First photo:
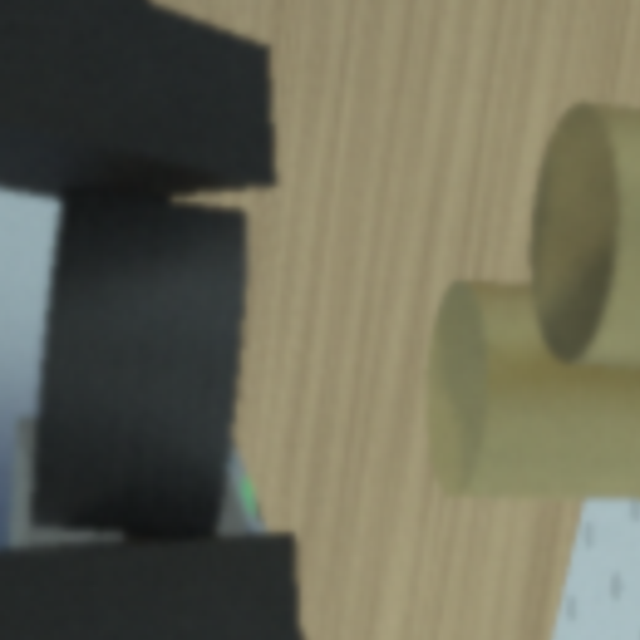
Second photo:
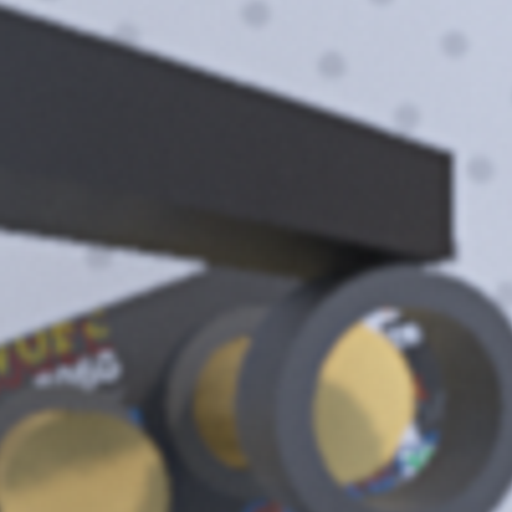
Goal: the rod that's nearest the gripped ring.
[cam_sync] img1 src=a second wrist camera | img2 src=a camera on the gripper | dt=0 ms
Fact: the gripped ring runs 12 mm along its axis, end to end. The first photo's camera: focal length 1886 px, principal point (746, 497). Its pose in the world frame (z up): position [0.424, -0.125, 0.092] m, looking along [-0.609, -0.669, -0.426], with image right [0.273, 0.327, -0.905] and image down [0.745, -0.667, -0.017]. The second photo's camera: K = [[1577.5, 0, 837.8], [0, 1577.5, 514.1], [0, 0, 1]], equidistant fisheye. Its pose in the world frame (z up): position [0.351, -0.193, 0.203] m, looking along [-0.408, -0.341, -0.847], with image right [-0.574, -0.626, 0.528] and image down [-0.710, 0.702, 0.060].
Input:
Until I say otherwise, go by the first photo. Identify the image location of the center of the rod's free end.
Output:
(455, 388)

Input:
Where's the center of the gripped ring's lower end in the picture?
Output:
(230, 376)

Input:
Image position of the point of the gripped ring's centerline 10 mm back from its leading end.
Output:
(78, 359)

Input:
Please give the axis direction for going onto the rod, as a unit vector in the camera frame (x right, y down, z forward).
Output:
[0.90, 0.02, 0.43]

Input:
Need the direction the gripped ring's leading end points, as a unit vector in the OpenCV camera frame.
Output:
[0.94, 0.09, 0.32]

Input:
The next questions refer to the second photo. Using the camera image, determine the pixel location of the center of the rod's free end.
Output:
(333, 400)

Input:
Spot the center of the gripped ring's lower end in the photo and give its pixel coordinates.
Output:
(358, 401)

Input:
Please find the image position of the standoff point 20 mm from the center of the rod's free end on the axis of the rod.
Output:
(388, 399)

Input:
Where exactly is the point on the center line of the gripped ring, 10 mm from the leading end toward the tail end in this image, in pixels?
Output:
(402, 409)

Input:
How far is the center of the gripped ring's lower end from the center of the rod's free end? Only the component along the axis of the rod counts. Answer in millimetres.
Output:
16.6 mm

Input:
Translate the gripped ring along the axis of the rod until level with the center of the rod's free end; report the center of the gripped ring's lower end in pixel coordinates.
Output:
(316, 402)

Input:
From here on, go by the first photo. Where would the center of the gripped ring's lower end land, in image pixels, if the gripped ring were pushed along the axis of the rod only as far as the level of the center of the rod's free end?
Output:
(462, 386)

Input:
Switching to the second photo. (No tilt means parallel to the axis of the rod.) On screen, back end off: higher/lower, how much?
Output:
Lower, 4°

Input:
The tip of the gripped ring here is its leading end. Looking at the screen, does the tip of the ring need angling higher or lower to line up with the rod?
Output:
Lower

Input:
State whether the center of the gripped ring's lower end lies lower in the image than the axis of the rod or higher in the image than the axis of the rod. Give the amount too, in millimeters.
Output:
Lower, 0.1 mm

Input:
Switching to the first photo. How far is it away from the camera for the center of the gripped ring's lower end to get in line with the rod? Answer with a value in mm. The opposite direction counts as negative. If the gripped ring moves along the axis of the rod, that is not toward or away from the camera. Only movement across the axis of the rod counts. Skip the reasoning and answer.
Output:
1.8

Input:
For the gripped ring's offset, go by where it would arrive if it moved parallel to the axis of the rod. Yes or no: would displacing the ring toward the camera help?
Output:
No
